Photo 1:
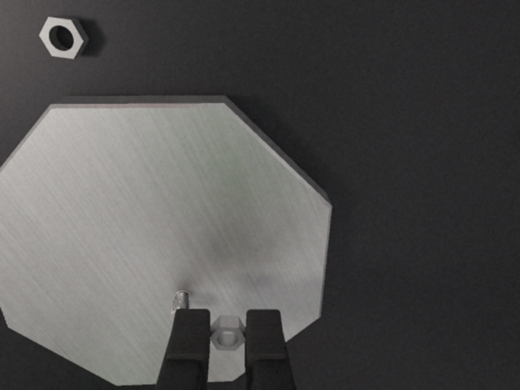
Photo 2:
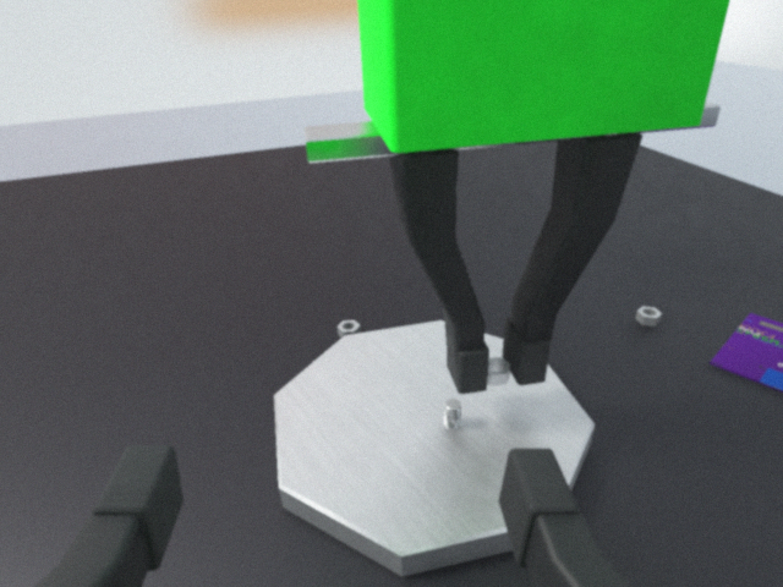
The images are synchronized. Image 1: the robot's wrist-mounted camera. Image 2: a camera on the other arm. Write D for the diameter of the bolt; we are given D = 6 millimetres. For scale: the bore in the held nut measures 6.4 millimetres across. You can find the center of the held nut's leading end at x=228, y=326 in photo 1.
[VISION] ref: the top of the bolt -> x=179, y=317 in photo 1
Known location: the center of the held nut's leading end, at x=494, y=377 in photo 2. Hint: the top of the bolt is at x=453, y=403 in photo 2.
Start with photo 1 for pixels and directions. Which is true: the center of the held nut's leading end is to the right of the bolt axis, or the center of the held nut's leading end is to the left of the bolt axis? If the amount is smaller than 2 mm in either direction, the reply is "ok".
right

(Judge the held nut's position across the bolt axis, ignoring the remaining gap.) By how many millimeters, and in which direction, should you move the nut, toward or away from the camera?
4.2 mm away from the camera

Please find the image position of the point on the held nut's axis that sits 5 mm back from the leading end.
x=227, y=339

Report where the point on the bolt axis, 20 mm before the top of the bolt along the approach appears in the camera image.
x=170, y=369

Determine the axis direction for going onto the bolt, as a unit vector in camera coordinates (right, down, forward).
[-0.05, -0.45, 0.89]

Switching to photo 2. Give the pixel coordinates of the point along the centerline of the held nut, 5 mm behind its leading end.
x=495, y=366

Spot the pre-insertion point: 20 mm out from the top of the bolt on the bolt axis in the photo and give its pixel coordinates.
x=454, y=358

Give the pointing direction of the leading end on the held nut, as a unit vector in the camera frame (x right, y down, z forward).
[0.04, 0.86, 0.50]

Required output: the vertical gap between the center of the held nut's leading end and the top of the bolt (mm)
6.7 mm

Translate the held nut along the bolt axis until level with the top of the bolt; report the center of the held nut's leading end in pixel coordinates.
x=493, y=391

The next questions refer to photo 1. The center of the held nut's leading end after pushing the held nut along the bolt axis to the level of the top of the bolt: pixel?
x=228, y=310
